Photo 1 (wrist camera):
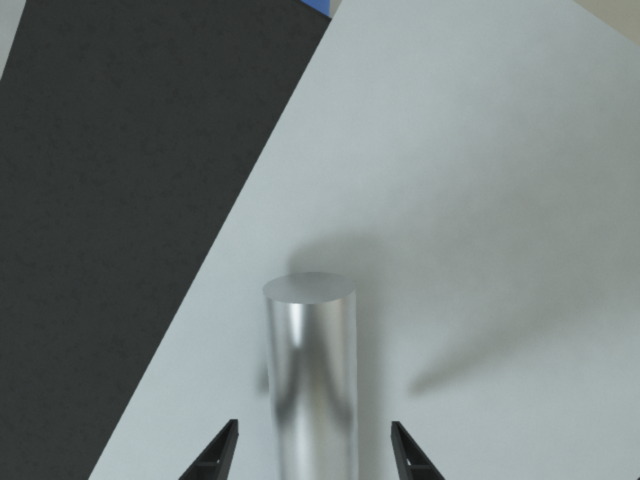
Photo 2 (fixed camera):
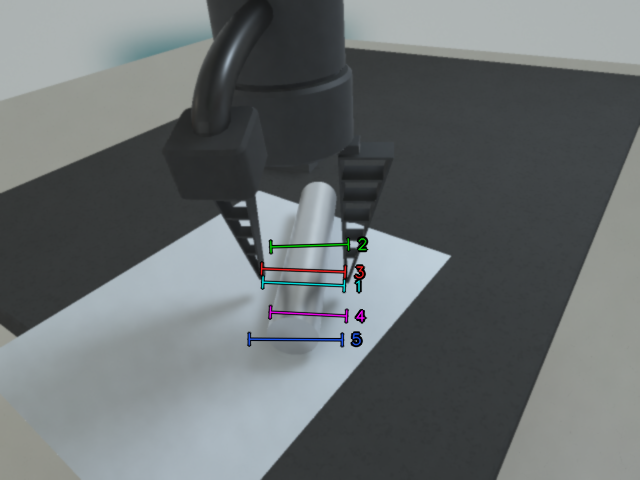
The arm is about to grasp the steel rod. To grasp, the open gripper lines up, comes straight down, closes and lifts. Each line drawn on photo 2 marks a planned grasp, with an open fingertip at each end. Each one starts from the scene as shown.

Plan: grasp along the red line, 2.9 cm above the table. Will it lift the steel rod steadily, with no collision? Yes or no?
No

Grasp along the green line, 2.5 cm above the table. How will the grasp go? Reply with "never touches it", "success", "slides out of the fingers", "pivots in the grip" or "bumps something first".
slides out of the fingers

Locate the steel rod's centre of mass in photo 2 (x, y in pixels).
[308, 253]
